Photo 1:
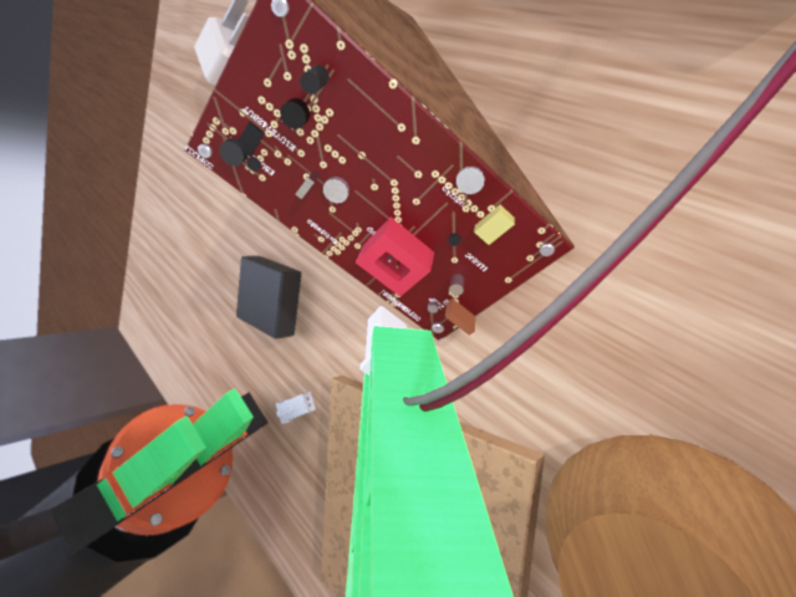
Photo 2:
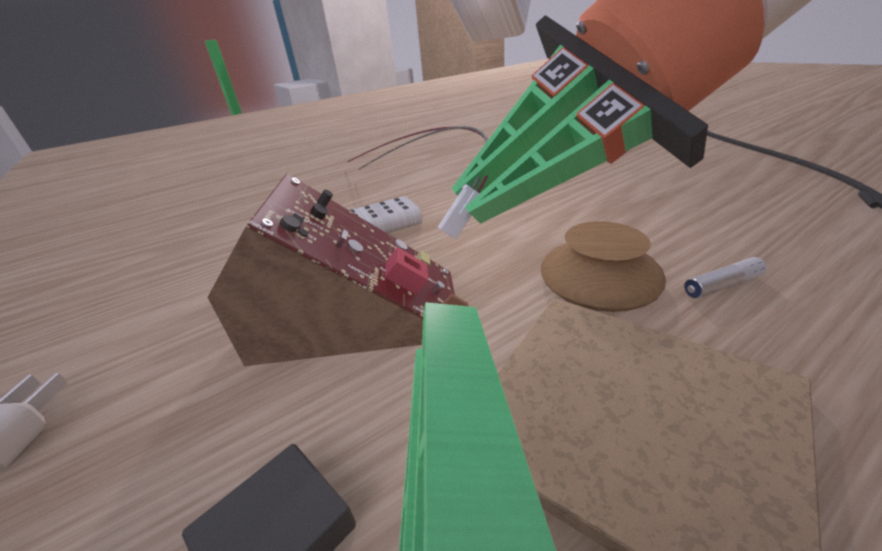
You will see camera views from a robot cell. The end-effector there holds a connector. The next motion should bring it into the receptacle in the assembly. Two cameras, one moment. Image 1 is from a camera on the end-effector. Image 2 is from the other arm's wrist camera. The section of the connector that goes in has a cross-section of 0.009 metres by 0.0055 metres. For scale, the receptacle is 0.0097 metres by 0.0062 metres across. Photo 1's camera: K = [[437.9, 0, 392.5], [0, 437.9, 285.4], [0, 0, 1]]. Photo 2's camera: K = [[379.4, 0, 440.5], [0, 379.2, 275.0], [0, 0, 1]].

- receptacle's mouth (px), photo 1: (392, 266)
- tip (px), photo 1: (387, 322)
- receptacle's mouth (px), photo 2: (412, 263)
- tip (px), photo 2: (446, 233)
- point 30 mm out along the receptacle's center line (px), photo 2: (452, 215)
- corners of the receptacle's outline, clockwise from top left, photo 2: (404, 254), (420, 264), (421, 271), (404, 261)
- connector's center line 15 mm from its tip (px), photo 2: (465, 205)
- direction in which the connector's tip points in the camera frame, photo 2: [-0.55, 0.82, 0.12]
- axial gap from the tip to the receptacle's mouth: 21 mm
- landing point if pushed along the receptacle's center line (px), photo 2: (418, 266)
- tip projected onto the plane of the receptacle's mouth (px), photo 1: (401, 274)
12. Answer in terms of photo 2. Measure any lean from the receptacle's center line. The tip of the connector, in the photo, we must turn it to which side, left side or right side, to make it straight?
left
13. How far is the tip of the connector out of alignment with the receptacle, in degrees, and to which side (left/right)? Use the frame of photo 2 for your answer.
6 degrees, right
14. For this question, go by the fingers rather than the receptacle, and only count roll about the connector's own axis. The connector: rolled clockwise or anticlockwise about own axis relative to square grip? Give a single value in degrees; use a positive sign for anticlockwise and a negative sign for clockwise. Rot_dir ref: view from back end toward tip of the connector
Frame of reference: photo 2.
-32
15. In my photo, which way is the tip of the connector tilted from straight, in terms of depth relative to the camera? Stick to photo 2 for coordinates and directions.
Toward the camera
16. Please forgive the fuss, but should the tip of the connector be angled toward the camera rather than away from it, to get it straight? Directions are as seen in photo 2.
No
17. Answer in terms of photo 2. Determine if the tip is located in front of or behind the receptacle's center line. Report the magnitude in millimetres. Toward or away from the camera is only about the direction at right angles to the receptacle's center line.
1 mm behind
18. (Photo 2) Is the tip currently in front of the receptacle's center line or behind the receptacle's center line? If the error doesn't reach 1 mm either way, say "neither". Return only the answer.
behind
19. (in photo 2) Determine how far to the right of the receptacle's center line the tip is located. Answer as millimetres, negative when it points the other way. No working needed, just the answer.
3
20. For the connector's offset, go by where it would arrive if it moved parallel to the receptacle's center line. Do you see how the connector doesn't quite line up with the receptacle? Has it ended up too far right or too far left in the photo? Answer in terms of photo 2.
It's ended up too far right.
